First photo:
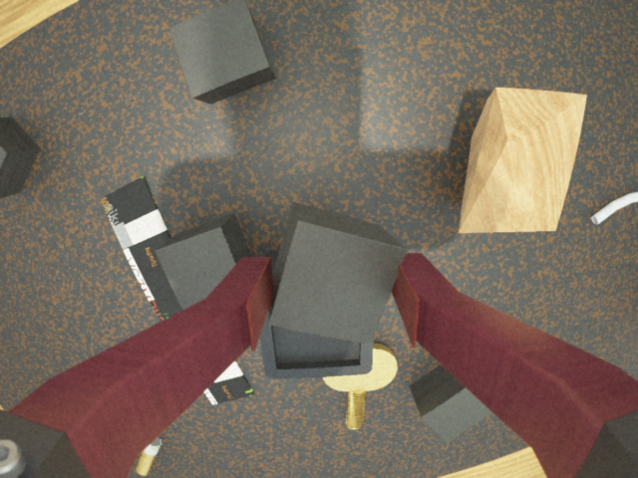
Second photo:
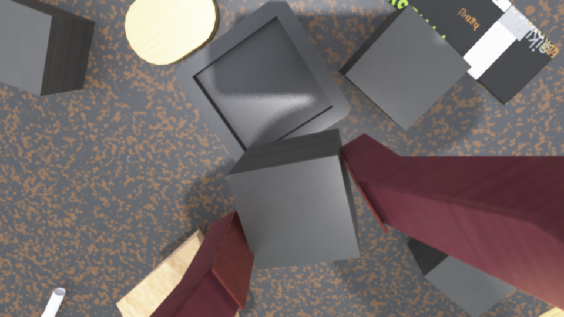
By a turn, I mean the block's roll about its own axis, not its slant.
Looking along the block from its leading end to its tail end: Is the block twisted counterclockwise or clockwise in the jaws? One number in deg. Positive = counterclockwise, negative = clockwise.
+19
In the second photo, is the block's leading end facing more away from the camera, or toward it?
Away
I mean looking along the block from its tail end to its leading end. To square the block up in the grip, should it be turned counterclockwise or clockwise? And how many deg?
19 degrees counterclockwise
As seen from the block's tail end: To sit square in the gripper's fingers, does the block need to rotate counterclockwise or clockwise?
Counterclockwise
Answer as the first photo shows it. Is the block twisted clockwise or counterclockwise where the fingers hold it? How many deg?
19 degrees clockwise
